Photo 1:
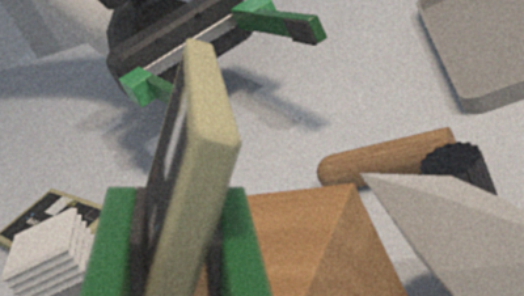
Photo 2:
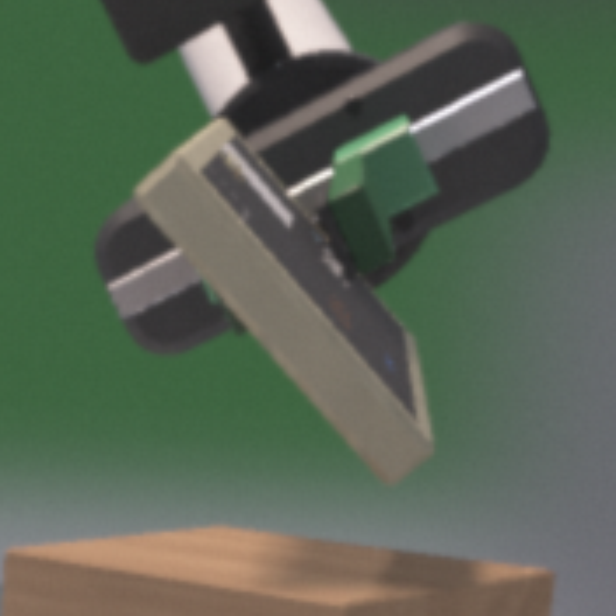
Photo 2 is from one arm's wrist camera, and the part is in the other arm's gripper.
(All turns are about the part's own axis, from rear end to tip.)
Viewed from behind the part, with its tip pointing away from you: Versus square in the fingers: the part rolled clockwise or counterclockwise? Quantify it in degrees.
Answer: clockwise, 15 deg
